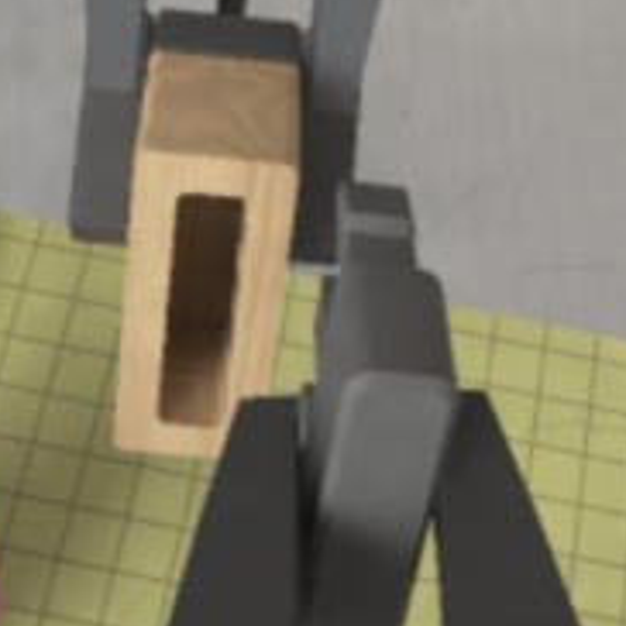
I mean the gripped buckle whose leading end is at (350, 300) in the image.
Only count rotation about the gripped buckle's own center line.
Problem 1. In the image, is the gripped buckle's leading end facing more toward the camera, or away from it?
away
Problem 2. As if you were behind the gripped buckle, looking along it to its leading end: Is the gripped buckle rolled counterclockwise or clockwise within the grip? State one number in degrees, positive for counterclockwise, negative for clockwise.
-11
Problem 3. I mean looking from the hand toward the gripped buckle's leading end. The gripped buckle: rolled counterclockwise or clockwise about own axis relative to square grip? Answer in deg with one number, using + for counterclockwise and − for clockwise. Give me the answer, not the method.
-11
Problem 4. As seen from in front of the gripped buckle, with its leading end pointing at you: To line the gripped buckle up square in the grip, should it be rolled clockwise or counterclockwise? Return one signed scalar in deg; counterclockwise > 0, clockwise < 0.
-11
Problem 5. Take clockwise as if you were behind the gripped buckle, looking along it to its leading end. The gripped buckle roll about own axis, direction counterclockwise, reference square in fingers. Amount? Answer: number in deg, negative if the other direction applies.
-11
